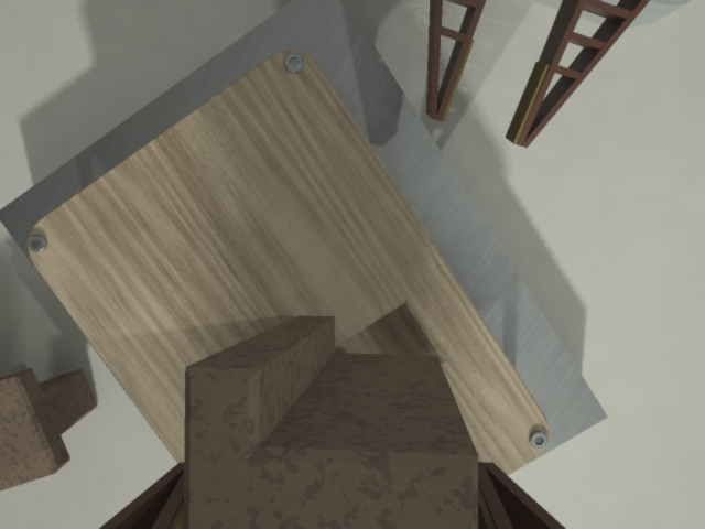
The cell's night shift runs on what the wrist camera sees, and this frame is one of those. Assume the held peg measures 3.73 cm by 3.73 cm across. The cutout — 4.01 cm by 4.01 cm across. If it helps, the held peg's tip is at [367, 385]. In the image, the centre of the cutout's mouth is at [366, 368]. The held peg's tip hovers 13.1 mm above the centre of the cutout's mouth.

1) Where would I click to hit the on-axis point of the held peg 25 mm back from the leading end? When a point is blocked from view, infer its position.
[359, 409]
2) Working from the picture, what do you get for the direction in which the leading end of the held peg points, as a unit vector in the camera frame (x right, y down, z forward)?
[0.09, 0.01, 1.00]
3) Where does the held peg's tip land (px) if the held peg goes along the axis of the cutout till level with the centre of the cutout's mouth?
[367, 369]
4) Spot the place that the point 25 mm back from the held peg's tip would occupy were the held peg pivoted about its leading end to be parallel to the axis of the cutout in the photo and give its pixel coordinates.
[367, 424]
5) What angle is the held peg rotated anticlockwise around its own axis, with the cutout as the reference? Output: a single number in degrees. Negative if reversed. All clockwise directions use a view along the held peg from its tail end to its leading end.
-33
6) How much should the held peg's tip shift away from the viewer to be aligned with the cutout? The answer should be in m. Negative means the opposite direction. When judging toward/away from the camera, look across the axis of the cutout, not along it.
0.000
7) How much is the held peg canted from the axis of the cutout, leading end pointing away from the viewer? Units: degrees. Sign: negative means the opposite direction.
+8
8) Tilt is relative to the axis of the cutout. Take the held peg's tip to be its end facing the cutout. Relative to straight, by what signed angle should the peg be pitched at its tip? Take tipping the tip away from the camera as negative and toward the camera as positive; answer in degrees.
+8°
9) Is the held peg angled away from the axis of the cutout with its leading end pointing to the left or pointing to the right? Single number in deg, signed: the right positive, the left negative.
+4
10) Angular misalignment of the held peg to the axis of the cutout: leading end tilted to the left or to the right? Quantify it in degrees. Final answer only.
Right, 4°
